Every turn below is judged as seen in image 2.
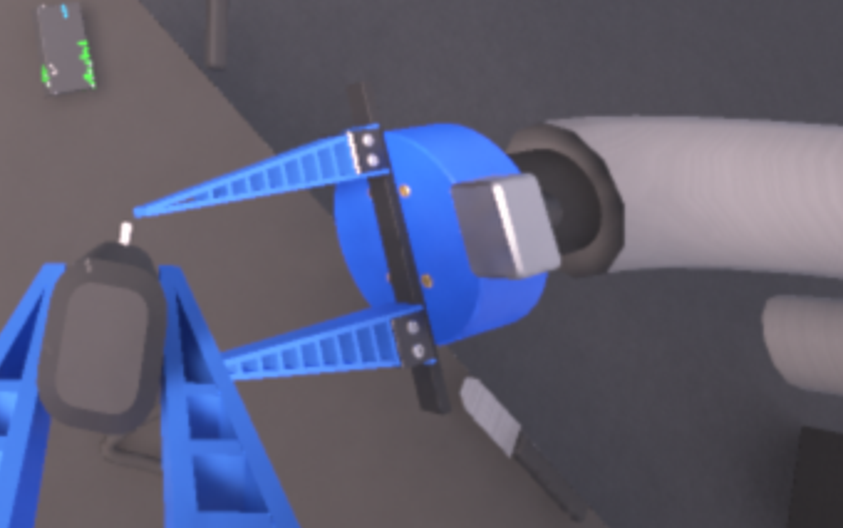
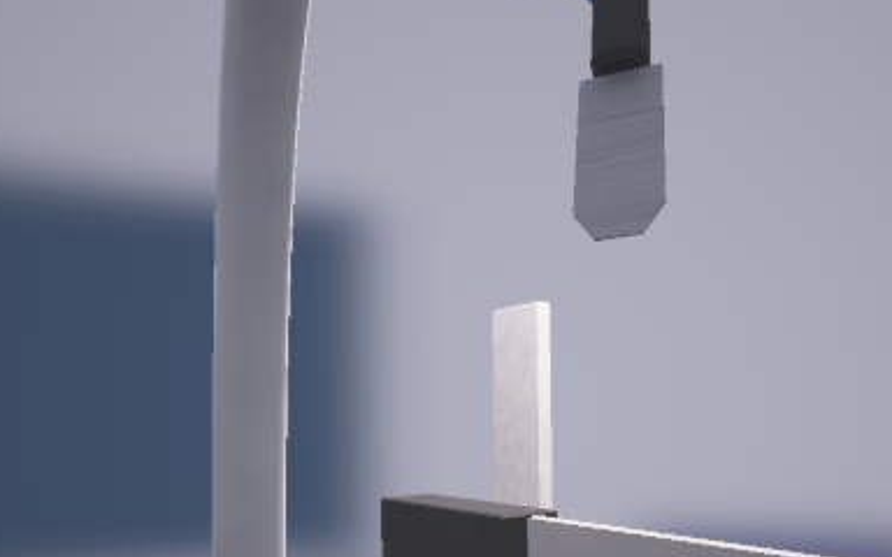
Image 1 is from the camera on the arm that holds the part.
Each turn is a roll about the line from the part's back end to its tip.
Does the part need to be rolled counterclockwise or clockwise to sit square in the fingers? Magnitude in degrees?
Clockwise, 9 degrees
